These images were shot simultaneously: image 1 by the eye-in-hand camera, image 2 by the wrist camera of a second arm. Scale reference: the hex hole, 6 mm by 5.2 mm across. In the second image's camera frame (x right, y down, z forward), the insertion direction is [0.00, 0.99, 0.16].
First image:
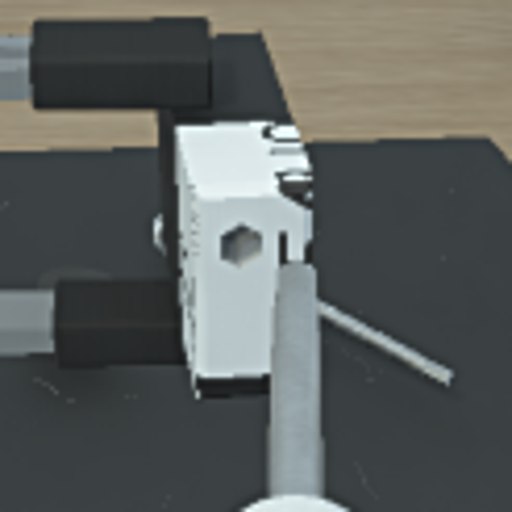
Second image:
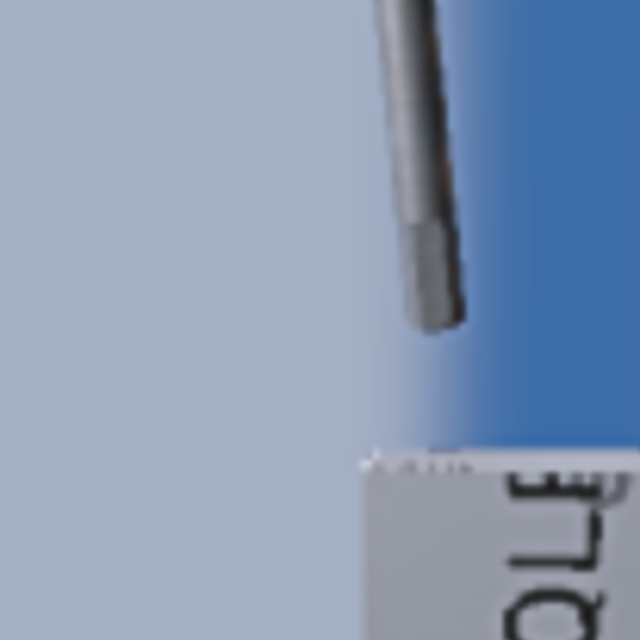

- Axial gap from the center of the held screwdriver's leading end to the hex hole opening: 11 mm
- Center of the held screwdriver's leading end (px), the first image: (295, 280)
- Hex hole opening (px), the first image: (241, 246)
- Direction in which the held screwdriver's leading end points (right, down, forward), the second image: [0.10, 0.95, 0.31]
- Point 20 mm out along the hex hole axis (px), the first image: (263, 325)
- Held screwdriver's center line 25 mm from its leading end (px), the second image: (410, 55)
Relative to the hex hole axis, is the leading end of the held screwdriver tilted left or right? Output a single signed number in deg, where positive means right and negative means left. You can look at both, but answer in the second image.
+5
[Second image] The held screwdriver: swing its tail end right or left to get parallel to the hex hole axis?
Right
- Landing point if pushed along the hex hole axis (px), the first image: (282, 236)
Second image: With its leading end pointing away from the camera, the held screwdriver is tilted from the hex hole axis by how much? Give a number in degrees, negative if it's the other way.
+9
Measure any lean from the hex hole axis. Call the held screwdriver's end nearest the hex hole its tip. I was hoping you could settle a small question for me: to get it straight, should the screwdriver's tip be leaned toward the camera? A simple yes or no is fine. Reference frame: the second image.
Yes
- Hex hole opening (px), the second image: (448, 453)
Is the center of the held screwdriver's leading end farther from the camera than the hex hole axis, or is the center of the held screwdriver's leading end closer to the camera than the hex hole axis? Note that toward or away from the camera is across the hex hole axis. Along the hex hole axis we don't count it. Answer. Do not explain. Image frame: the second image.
Farther
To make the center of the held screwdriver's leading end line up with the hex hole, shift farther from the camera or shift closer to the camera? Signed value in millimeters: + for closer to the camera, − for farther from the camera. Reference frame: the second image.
+5
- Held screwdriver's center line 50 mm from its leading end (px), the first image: (295, 472)
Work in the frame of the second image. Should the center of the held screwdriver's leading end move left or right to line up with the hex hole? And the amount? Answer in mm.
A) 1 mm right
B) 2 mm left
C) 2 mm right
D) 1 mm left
A
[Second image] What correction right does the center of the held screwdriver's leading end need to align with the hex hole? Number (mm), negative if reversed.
+1
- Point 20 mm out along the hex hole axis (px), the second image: (449, 228)
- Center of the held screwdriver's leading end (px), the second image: (437, 328)
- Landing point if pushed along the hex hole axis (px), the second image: (436, 450)
